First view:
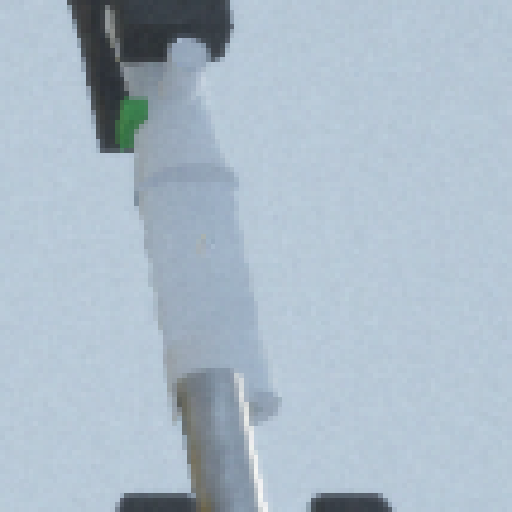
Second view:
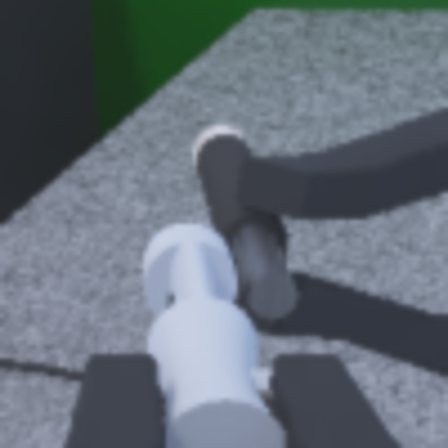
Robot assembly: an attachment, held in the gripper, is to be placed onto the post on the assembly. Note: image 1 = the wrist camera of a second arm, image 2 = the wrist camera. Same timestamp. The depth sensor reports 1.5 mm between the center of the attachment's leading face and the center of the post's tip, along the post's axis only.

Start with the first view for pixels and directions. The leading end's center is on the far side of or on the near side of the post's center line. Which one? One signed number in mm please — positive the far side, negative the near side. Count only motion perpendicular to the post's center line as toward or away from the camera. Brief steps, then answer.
The first view: leading end at (227, 414), post at (207, 382)
The second view: leading end at (186, 265), post at (273, 296)
Let g be the gap along the axis, d the offset away from the first view's camera, and s the offset to the right in the first view
s ≈ 1.7 mm
In the first view it looks -4.7 mm out along the axis: 0.92 g - 0.39 d = -4.7
In the second view it looks -11.4 mm across the axis (right is positive): -0.8 d + 0.6 s = -11.4
Solving: g = 1.5 mm, d = 15.5 mm
So: 15.5
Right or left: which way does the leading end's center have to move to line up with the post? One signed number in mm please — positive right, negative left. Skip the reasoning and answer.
-1.7
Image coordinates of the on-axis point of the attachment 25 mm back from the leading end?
(197, 251)
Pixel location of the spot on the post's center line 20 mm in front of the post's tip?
(181, 239)
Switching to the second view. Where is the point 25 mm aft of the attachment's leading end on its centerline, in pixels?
(197, 322)
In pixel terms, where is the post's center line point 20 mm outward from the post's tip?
(290, 343)
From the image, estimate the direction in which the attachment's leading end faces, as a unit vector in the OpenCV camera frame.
[-0.02, -0.33, 0.94]
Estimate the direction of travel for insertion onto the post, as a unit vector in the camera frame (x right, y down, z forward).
[-0.02, -0.33, 0.94]
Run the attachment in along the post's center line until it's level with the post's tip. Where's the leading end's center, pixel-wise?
(186, 262)
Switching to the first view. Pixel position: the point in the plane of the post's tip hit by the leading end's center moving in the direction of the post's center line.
(229, 425)
